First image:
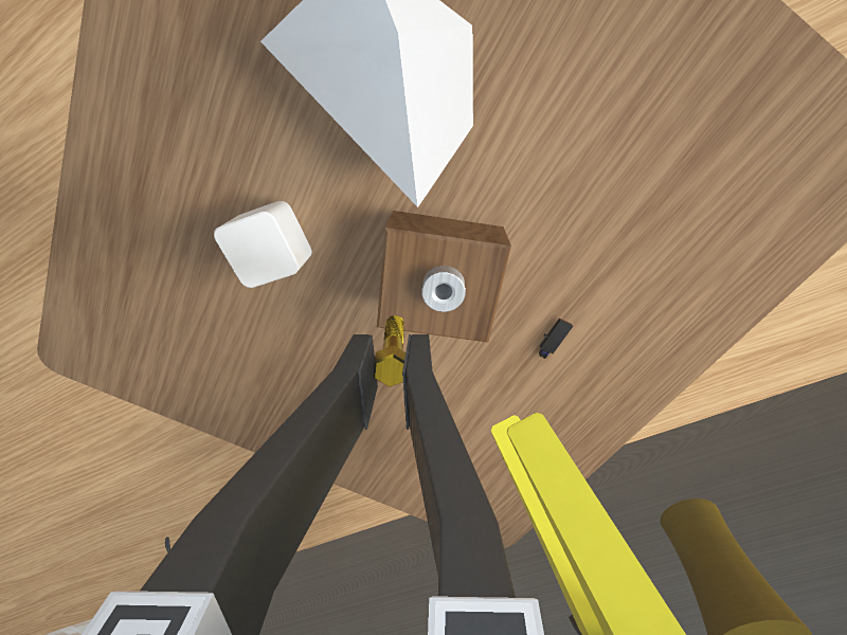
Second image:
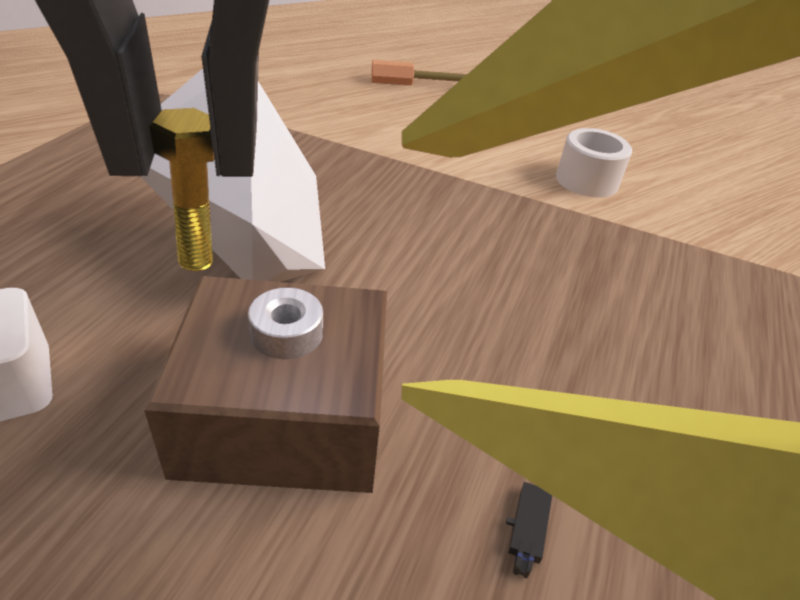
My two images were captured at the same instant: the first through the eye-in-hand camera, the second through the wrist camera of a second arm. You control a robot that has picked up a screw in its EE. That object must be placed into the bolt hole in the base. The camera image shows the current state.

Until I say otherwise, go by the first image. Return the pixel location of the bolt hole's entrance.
(443, 292)
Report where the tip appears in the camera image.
(394, 323)
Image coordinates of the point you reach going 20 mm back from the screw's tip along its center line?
(393, 347)
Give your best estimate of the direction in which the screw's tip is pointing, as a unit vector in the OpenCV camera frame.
[-0.05, -0.47, 0.88]
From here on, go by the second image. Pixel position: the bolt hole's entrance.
(285, 310)
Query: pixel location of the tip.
(195, 262)
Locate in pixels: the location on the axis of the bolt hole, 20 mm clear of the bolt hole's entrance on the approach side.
(282, 252)
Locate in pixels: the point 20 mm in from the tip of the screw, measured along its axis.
(190, 189)
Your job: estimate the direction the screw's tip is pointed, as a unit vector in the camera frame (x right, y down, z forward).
[-0.16, 0.75, 0.64]
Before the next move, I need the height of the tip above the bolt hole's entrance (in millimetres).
21
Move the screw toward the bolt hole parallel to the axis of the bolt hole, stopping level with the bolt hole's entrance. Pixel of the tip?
(206, 324)
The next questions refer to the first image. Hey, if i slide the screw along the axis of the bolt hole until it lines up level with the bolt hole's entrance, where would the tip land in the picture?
(399, 301)
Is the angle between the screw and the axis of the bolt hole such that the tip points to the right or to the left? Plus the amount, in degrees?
4 deg left
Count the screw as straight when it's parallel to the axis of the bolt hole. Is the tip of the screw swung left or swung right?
It's swung left.
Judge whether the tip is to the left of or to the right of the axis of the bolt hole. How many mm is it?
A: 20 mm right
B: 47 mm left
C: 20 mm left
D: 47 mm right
C
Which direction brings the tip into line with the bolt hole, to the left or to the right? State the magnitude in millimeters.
20 mm right
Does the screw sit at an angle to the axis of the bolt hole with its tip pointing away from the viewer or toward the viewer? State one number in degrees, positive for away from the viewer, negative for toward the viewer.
+1
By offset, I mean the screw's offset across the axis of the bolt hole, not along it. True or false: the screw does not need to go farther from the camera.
True
